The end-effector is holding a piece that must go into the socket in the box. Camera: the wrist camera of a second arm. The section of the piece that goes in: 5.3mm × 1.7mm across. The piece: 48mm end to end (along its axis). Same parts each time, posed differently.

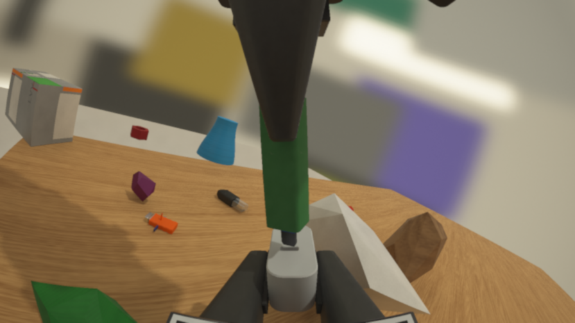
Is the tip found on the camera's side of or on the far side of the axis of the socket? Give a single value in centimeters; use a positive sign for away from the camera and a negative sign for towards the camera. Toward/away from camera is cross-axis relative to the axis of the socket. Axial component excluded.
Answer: 0.0

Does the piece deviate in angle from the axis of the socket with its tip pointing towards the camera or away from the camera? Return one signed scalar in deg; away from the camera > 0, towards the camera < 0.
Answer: 0
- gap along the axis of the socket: 0.1 cm

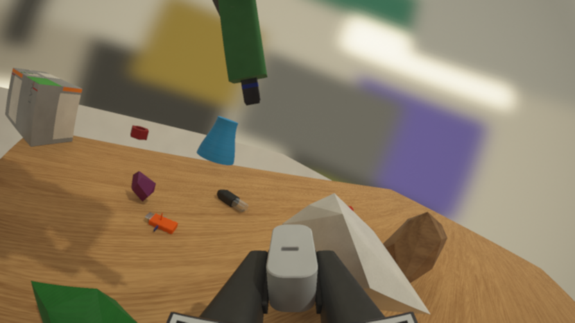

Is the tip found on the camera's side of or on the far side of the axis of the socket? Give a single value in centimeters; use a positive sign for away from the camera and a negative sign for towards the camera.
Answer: 0.6

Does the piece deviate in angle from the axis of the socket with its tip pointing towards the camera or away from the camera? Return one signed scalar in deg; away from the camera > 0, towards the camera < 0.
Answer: 4
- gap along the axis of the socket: 4.8 cm

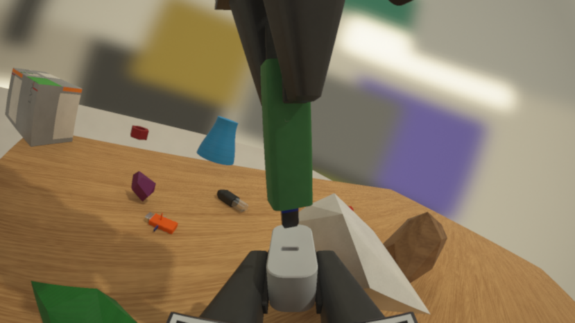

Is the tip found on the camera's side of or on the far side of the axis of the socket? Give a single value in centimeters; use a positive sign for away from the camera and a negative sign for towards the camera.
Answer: -0.4

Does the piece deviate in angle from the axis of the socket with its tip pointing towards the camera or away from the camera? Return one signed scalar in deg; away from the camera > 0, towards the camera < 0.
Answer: 1
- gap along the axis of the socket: 1.1 cm

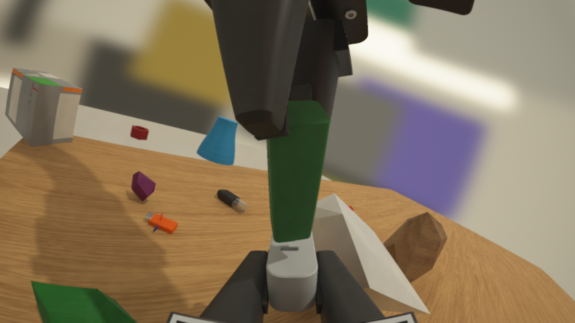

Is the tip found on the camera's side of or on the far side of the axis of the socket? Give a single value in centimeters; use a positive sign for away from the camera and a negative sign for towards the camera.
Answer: 0.2

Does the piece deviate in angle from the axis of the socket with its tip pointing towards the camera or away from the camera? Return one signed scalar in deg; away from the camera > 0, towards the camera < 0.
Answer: 29
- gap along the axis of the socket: 0.3 cm
